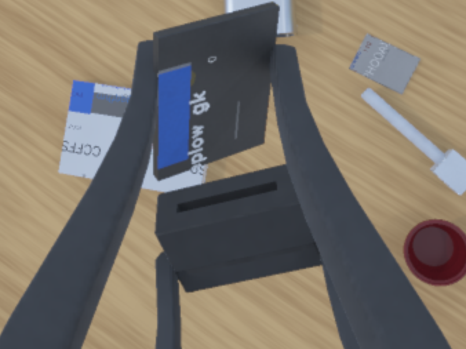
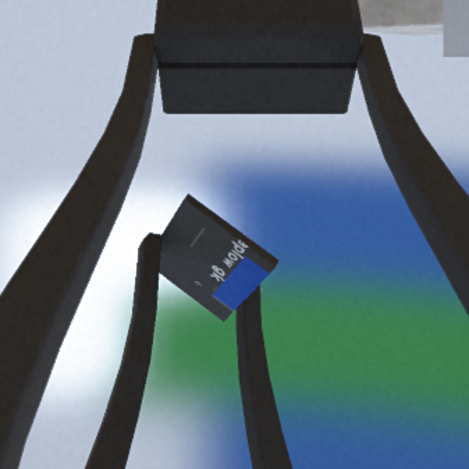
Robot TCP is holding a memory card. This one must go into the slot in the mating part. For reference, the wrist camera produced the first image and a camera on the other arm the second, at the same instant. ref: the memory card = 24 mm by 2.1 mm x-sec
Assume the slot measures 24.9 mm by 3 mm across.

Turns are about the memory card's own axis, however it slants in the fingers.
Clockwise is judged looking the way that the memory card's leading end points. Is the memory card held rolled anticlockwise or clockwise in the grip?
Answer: Anticlockwise

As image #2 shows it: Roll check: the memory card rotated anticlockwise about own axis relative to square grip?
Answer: No
